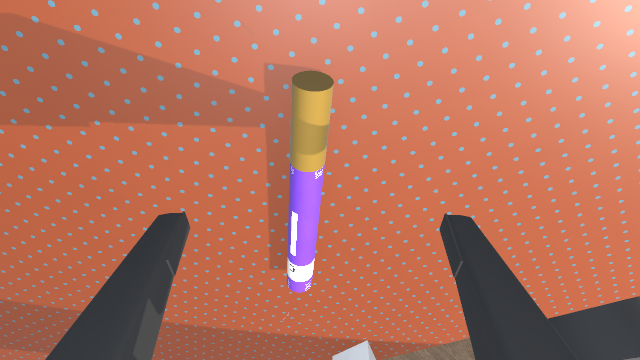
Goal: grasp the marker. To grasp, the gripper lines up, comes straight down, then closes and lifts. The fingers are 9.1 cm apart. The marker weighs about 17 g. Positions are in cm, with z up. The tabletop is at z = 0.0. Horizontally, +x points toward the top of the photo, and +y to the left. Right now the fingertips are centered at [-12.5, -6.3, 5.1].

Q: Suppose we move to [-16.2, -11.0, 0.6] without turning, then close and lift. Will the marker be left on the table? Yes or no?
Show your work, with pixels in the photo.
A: Open fingertips: [319, 200] and [496, 201]
Their height above the table: 0.6 cm
Way in: a finger hits the marker at [306, 210].
Answer: Yes

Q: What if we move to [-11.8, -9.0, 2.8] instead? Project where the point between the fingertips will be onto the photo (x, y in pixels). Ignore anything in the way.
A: [383, 165]

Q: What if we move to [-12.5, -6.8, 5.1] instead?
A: [328, 220]

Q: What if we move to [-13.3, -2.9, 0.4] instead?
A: [241, 154]

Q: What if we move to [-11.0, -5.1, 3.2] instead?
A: [281, 154]

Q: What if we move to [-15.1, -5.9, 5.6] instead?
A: [304, 274]

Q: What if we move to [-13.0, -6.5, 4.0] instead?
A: [320, 206]

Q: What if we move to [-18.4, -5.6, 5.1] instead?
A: [301, 304]

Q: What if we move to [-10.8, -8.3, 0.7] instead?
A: [362, 114]
